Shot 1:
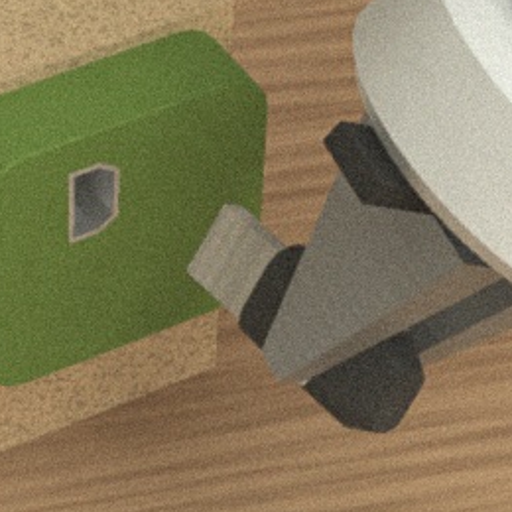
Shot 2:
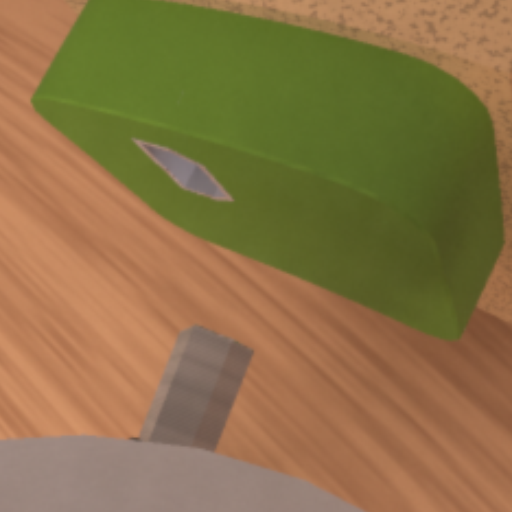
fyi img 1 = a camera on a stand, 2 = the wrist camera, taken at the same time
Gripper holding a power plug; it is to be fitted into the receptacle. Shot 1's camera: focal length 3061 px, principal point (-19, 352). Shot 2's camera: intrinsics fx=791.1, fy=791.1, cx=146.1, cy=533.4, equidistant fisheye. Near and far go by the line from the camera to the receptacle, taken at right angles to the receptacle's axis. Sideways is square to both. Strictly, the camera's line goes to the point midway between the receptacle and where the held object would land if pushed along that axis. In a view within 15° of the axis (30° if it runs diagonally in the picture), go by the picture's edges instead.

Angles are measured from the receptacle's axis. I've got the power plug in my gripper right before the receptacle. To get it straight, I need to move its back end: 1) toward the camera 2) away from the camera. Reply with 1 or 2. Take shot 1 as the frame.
1
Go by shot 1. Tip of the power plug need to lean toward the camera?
No
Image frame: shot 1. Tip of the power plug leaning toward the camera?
Yes
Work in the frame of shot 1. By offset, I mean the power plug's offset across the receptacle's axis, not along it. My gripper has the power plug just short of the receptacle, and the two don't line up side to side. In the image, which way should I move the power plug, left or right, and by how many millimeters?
Left, 13.7 mm
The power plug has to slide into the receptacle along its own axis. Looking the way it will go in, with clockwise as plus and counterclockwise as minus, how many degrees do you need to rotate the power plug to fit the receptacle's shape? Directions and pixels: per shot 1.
-33°
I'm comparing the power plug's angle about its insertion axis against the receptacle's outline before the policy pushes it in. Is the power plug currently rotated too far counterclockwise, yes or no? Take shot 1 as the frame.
No.
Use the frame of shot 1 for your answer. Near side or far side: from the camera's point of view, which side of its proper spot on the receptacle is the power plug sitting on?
Far side
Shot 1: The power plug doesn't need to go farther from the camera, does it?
No, it doesn't.
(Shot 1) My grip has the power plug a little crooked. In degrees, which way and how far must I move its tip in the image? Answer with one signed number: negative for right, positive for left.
-5°
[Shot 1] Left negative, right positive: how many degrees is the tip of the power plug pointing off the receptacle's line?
-5°
